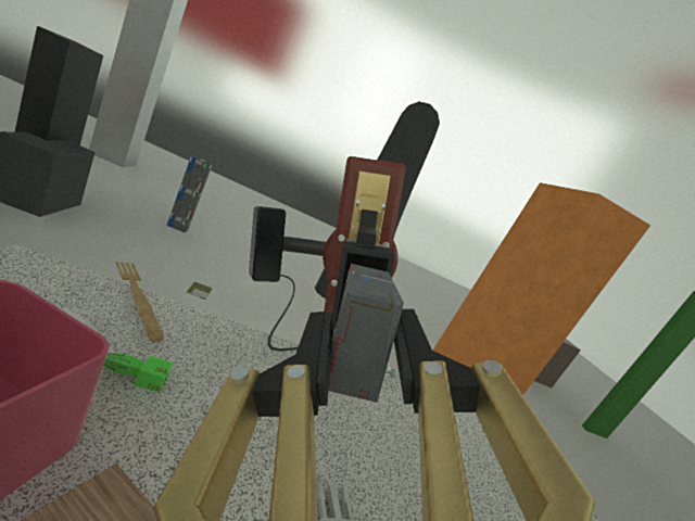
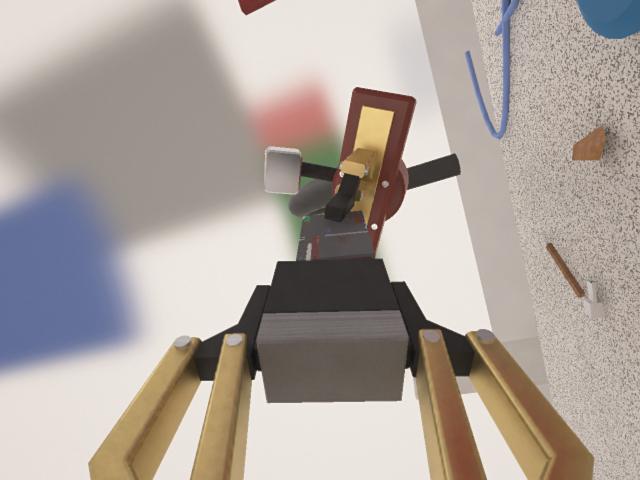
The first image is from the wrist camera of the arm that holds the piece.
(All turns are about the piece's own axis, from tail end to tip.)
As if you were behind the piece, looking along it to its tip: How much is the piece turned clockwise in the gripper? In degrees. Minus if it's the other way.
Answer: 16
